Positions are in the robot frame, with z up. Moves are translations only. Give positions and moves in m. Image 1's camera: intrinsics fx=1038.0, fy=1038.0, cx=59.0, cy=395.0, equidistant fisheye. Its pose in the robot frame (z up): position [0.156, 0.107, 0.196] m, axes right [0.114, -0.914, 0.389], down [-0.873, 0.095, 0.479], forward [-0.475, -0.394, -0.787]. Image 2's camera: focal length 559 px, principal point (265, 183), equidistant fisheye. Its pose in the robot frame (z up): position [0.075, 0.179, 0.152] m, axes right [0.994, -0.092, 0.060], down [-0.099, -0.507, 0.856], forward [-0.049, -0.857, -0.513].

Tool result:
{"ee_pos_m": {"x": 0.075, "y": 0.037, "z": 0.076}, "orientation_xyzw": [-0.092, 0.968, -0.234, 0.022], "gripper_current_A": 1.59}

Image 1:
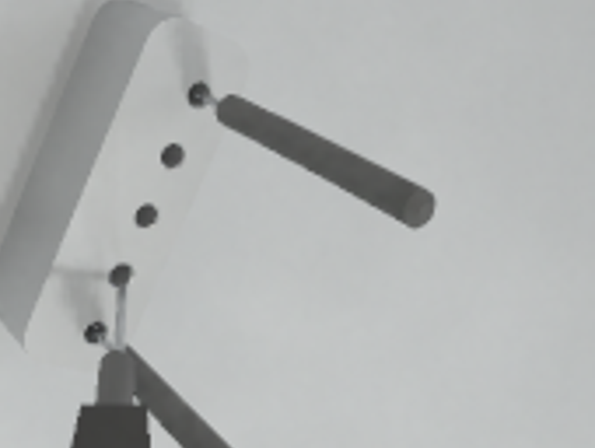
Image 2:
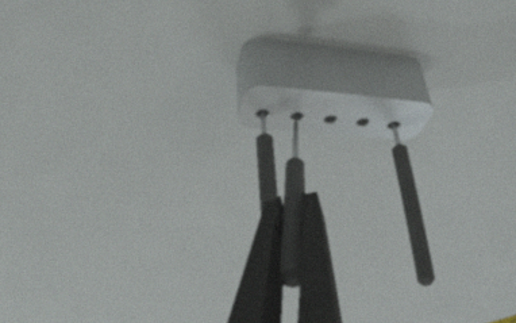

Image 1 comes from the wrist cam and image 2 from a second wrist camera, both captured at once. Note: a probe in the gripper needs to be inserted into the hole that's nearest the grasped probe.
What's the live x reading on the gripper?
0.075 m
